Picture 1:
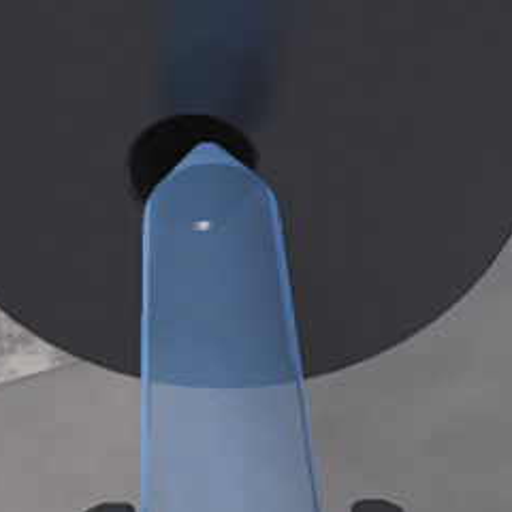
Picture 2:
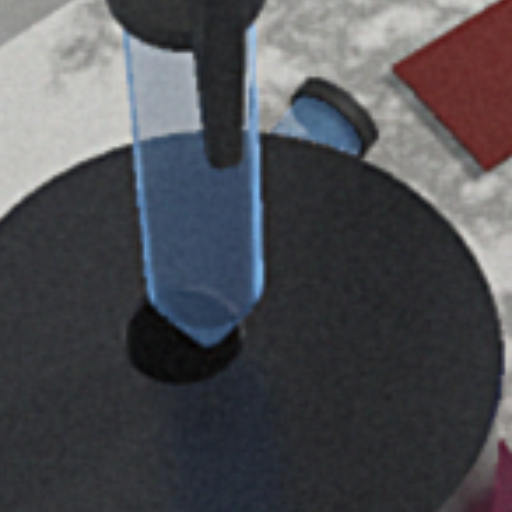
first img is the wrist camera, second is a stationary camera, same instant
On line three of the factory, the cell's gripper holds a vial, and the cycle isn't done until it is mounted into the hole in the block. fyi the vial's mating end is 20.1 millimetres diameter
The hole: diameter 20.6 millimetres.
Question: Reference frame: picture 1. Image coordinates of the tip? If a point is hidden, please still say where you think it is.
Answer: (207, 155)
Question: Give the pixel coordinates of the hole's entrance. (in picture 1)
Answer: (193, 172)
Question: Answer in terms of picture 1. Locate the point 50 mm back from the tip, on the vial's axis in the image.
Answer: (220, 363)
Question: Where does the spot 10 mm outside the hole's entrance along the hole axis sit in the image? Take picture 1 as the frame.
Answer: (191, 207)
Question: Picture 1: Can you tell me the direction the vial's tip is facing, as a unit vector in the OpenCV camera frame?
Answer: [-0.08, -0.45, 0.89]
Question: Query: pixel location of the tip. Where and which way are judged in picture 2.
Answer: (208, 333)
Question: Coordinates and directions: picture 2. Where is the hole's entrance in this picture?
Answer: (182, 333)
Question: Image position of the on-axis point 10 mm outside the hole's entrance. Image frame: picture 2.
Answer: (179, 302)
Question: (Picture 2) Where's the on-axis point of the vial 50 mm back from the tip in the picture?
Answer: (198, 175)
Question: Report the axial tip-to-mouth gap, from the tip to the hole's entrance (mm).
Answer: 1.7 mm
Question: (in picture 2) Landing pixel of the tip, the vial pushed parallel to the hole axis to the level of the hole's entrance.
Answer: (208, 338)
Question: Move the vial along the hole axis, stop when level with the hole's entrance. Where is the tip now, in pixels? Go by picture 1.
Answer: (207, 150)
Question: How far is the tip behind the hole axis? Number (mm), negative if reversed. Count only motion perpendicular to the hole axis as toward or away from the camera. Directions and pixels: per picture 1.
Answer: -4.3
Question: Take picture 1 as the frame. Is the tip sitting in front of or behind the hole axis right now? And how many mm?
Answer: in front, 4.3 mm
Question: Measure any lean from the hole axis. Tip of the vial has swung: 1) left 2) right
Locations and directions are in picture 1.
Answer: 1
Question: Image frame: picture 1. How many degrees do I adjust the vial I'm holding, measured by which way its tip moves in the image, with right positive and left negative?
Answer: 3°
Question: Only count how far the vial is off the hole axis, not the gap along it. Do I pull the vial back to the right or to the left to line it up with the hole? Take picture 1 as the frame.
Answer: left
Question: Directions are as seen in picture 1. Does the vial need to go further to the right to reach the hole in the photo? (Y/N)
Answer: N
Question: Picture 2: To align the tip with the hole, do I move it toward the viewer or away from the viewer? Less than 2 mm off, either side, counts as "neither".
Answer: neither
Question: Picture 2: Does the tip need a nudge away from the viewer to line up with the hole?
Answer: yes
